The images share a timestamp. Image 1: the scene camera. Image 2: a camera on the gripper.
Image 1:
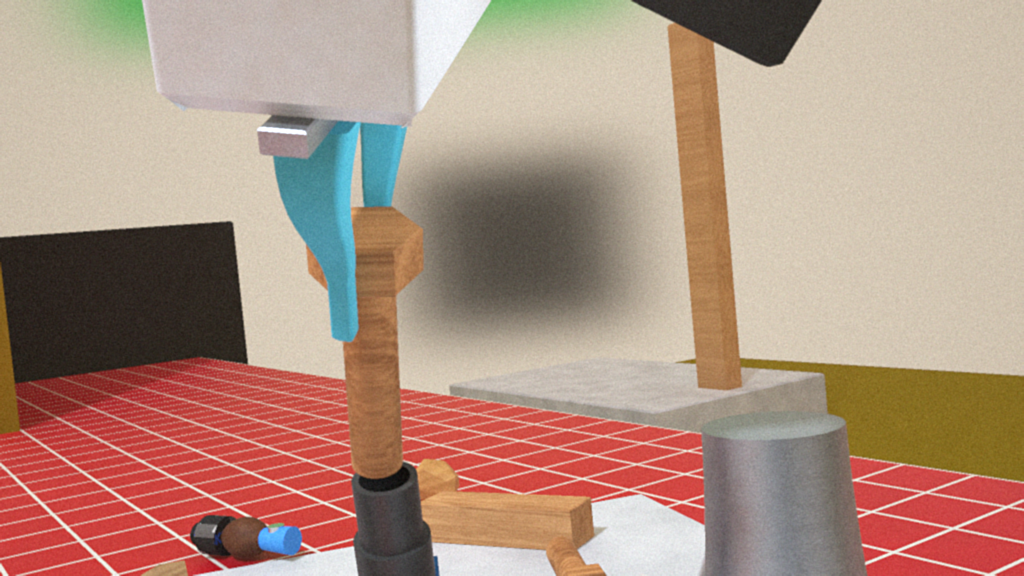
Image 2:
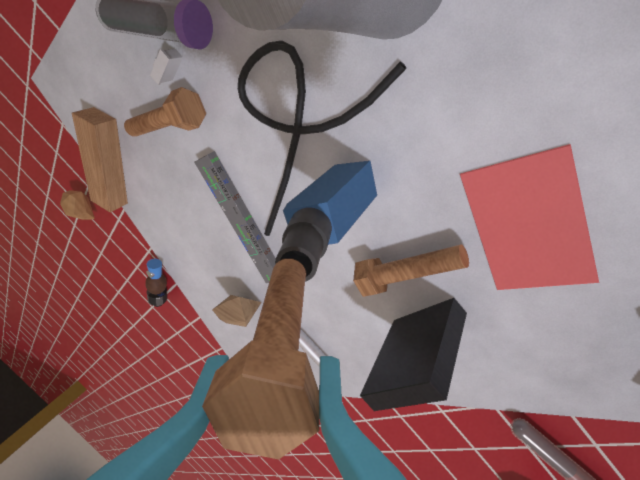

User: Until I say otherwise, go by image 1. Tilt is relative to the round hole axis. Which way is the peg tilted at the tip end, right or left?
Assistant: Left
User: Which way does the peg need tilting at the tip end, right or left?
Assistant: Right
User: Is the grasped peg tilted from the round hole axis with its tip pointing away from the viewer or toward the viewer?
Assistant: away
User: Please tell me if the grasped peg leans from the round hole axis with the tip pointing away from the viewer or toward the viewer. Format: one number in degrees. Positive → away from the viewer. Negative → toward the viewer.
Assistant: 10
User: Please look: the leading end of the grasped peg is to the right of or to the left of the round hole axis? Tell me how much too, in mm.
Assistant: left, 1.5 mm
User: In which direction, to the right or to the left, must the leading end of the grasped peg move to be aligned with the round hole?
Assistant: right
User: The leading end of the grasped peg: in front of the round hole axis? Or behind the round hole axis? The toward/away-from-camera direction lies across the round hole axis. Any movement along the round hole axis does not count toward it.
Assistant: behind
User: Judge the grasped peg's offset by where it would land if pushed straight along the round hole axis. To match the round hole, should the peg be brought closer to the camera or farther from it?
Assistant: Closer
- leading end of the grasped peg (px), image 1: [377, 461]
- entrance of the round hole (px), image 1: [384, 477]
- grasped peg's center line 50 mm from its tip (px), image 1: [369, 321]
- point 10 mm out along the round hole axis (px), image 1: [380, 448]
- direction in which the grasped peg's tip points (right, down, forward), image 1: [-0.02, 0.86, 0.51]
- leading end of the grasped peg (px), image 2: [289, 273]
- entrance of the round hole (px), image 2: [296, 265]
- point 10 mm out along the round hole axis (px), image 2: [291, 277]
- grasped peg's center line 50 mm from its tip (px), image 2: [275, 345]
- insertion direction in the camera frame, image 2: [0.15, -0.48, 0.87]
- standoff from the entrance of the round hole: 4.0 mm
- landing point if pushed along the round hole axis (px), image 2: [290, 269]
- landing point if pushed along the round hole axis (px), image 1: [378, 472]
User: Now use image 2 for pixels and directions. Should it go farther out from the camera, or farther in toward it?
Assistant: Farther in toward the camera, 3.2 mm.
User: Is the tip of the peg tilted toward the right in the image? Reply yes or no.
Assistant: no
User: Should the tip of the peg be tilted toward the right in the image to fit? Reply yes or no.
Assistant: yes
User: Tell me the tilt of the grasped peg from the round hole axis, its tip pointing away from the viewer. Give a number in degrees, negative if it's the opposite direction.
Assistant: 9
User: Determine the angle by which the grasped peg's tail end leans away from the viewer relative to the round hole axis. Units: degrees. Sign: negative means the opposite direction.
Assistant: -9
